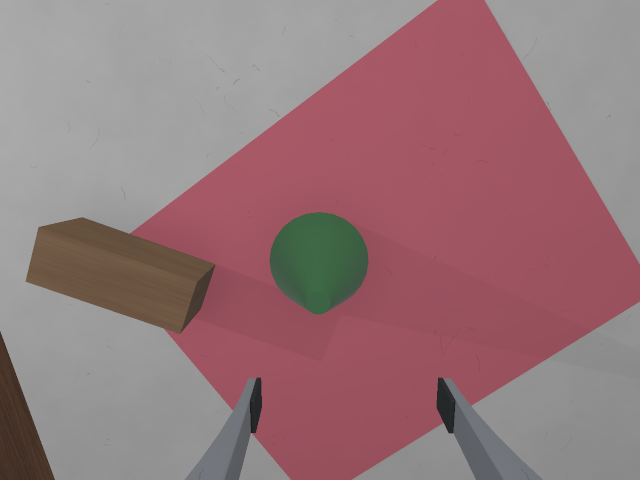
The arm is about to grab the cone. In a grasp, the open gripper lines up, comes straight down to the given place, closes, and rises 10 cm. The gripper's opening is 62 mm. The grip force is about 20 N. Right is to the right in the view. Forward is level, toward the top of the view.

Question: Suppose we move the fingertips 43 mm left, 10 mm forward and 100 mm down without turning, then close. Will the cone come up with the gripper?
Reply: No

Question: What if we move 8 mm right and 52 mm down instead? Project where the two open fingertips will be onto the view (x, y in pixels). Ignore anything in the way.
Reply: [293, 331] and [422, 331]

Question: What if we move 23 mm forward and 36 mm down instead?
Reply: [272, 297] and [416, 297]
